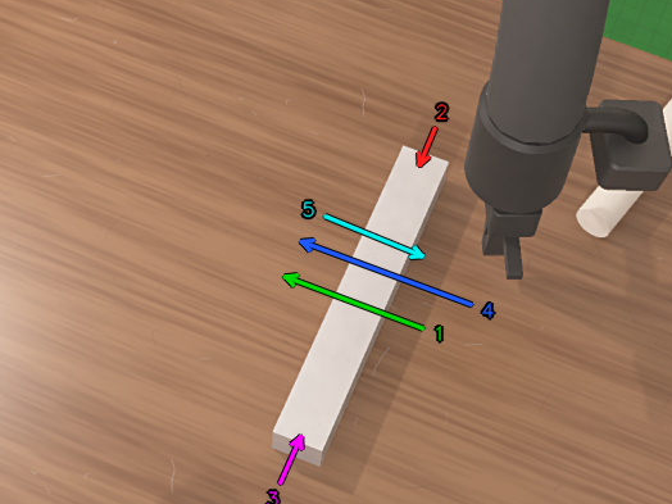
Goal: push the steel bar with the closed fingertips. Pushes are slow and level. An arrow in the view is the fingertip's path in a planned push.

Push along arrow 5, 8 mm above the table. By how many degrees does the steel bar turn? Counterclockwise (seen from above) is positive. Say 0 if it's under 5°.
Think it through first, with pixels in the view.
The push goes from (325, 216) to (422, 256).
In the view, it goes mostly right.
The center of mass is at (363, 300).
The push's line passes above the center of mass.
Pushing right, above the center of mass, turns it clockwise.
Answer: -23
